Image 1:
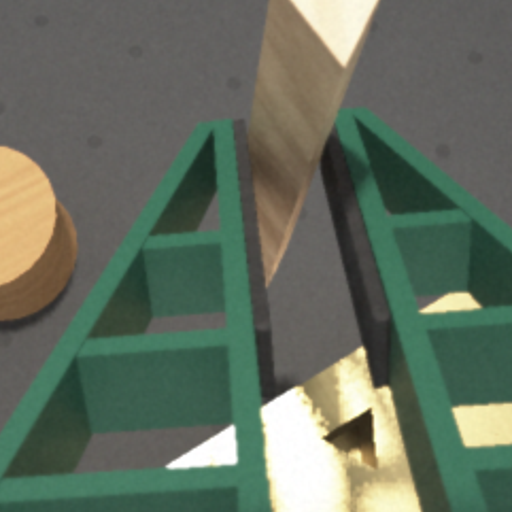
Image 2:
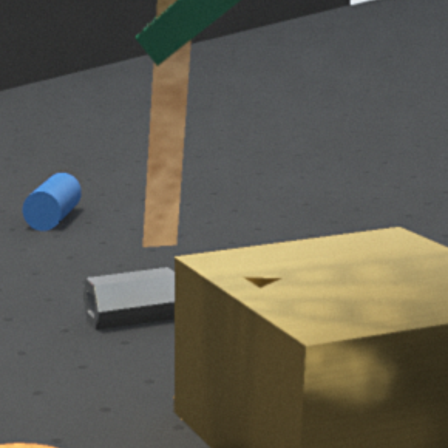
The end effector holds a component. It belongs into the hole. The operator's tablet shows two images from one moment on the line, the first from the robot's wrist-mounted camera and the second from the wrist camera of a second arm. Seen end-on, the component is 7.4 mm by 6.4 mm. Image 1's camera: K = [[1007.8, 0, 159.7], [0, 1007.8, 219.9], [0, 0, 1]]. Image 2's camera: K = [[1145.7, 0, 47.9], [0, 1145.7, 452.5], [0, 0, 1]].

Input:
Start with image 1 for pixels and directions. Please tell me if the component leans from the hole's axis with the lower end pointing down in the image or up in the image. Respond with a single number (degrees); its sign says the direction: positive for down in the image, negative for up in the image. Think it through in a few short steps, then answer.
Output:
Lower end at [258, 266]
50 mm back along its center line: [299, 128]
If it were straight, that would be at [265, 95]
The difference has a component of 33.3 px down in the image
At about 11.11 px/mm, that's 33.3 / 11.11 = 3.0 mm
Its tail end leans asin(3.0 / 50) = 3° that way, so its lower end points up in the image
=> -3

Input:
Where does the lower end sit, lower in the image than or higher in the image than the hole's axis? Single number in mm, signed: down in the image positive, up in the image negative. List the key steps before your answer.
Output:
Lower end at [258, 266], hole at [356, 437]
Gap along the axis ≈ 11.1 mm
Pushed straight in, it lands at [258, 289]
Its miss has a component of 150.0 px up in the image
Scale that way ≈ 7.31 px/mm
Offset = 150.0 / 7.31 = 20.5 mm
=> -20.5

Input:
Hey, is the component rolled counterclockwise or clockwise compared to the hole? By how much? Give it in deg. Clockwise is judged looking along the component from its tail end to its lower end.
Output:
clockwise, 27°

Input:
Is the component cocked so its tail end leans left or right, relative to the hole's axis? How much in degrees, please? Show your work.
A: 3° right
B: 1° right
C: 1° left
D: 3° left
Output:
Lower end at [258, 266]
50 mm back along its center line: [299, 128]
If it were straight, that would be at [265, 95]
The difference has a component of 32.6 px right
At about 12.28 px/mm, that's 32.6 / 12.28 = 2.7 mm
Its tail end leans asin(2.7 / 50) = 3° that way, so its lower end points left
=> A
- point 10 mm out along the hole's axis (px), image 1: [364, 427]
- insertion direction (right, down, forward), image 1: [0.08, 0.33, 0.94]
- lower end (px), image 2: [155, 243]
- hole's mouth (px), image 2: [261, 281]
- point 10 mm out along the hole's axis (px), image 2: [263, 234]
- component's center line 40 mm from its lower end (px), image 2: [168, 31]
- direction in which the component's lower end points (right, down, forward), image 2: [-0.03, 0.91, 0.40]
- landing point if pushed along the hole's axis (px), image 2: [155, 296]

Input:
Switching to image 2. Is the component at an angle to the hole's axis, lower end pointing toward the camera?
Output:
yes
